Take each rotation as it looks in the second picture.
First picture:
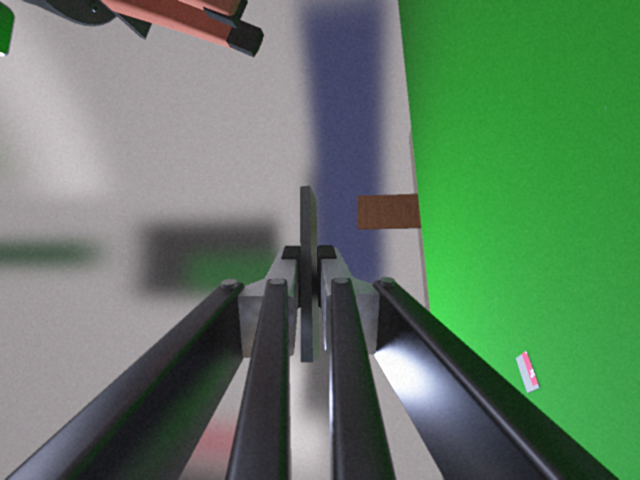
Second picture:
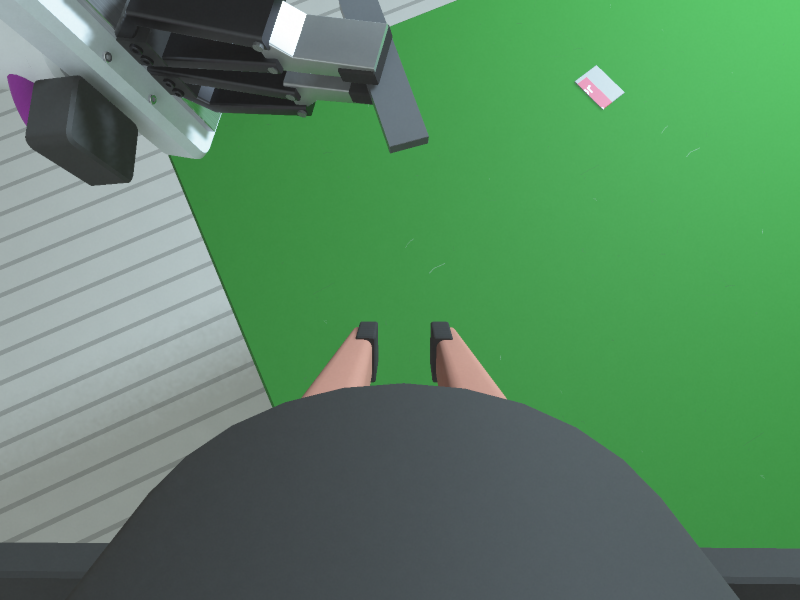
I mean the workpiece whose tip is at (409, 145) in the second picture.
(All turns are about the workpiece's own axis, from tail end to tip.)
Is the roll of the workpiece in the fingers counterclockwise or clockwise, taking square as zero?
Clockwise
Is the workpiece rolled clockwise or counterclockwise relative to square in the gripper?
Clockwise
